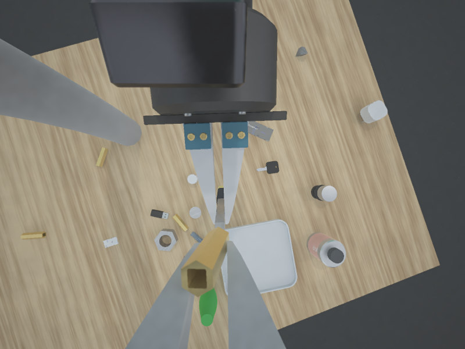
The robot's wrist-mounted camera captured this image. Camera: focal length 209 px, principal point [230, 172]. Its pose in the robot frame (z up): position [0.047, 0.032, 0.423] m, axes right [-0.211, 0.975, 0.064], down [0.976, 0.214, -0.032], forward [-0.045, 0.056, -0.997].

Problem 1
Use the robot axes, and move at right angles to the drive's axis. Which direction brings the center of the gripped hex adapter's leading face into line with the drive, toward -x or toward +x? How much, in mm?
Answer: +x, 4.4 mm
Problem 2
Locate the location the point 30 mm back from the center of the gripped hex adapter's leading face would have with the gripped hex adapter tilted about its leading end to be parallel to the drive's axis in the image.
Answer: [216, 274]
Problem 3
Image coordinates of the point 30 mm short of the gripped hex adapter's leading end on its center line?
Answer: [204, 265]
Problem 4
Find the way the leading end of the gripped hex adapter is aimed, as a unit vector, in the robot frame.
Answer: [-0.11, 0.18, -0.98]
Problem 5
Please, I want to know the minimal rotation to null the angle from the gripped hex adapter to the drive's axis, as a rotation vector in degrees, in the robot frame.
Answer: [-10, 4, 2]
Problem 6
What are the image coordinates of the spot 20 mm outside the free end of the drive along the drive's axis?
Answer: [218, 241]
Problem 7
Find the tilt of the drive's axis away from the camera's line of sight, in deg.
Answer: 23°
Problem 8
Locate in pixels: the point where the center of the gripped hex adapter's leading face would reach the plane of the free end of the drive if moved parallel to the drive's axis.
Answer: [220, 220]
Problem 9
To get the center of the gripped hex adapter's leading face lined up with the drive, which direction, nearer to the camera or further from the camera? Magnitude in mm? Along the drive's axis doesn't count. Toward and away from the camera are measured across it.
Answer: Further, 4.5 mm
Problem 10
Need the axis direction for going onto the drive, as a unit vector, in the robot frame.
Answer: [-0.18, 0.00, -0.98]
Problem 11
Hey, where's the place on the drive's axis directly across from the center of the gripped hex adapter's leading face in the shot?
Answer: [218, 246]
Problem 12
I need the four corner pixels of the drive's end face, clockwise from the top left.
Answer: [214, 222], [224, 222], [224, 231], [215, 232]
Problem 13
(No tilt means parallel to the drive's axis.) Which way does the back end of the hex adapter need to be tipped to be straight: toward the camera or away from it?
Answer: The back end needs to be tipped away from the camera.
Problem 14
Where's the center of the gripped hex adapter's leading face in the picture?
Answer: [218, 238]
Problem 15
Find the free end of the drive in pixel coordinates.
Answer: [219, 227]
